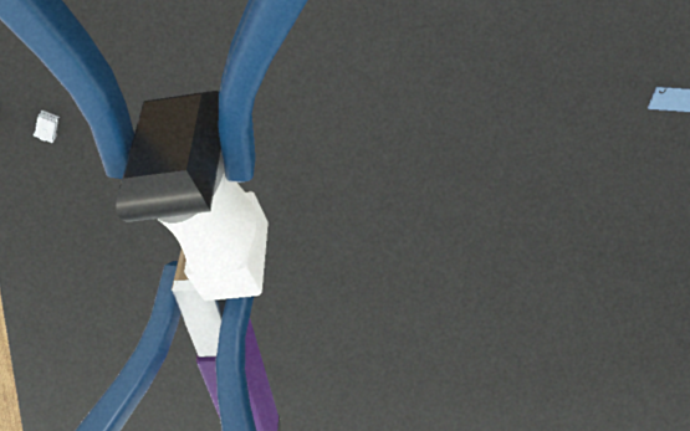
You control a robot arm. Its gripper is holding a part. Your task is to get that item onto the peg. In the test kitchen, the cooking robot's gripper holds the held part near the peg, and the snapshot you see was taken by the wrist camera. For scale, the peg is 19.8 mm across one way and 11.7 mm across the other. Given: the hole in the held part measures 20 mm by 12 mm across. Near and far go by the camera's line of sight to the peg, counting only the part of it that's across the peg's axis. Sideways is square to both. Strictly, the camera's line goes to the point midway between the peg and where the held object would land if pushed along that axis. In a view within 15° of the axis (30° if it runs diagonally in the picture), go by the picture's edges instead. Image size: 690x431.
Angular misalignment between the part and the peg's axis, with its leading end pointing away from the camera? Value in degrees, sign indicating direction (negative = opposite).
4.0
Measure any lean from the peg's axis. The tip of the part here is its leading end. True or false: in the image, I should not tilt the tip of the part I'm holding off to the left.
False
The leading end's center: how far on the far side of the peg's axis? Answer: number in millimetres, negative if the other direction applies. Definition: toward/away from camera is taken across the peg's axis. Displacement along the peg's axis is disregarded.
-8.6
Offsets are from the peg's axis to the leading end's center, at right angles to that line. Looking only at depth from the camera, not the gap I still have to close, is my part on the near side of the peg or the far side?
It's on the near side.
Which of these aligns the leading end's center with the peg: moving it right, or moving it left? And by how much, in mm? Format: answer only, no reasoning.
Left, 10.6 mm
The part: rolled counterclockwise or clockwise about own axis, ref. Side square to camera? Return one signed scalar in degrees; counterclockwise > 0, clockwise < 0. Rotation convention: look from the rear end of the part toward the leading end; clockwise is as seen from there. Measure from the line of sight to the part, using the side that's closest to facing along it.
-30.4
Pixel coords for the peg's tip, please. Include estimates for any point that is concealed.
(196, 258)
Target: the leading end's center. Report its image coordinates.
(236, 259)
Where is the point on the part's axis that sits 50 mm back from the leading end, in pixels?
(167, 139)
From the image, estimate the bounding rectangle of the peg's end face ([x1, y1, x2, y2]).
[173, 234, 217, 283]
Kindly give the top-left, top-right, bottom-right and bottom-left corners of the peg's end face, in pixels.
(185, 235), (217, 234), (208, 282), (173, 283)
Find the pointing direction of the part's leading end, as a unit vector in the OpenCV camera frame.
[0.20, 0.63, 0.75]
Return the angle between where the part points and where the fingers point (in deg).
13.5 degrees
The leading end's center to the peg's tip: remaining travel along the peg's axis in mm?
3.7 mm
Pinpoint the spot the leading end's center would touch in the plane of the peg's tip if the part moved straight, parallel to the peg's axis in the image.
(239, 267)
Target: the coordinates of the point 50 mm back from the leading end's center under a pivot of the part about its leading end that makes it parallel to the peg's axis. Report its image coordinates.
(196, 118)
